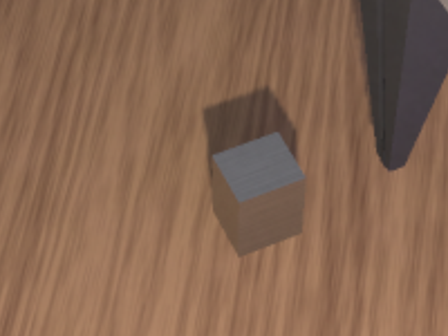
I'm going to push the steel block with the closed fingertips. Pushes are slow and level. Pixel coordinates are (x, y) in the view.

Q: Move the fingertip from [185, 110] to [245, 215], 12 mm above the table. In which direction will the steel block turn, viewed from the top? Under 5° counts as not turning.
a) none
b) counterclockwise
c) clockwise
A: b

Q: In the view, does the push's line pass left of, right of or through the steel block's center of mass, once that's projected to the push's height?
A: Left of it

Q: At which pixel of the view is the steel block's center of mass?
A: [258, 195]

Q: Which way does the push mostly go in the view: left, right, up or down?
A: down
